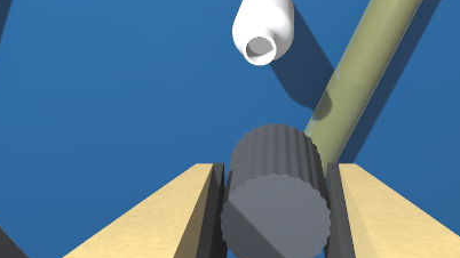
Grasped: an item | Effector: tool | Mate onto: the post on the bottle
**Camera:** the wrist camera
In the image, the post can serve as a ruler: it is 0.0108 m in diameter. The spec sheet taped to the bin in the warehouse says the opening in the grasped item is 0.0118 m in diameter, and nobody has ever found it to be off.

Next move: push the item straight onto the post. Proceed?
No. Swing the item's rear end 5° away from the camera, pivoting on its leading end. Shift the item 7.3 mm left and 3.5 mm away from the camera. Then push it straight on.

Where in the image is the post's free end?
[259, 49]

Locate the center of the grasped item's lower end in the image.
[275, 166]

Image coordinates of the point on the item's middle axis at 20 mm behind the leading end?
[275, 213]

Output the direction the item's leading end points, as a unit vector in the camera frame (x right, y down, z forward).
[0.00, -0.38, 0.92]

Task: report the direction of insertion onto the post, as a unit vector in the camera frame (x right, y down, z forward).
[0.03, -0.45, 0.89]

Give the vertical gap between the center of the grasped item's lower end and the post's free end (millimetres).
88.9 mm

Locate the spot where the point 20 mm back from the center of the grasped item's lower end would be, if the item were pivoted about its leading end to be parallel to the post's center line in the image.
[272, 221]

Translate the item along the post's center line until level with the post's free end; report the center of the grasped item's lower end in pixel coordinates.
[283, 42]
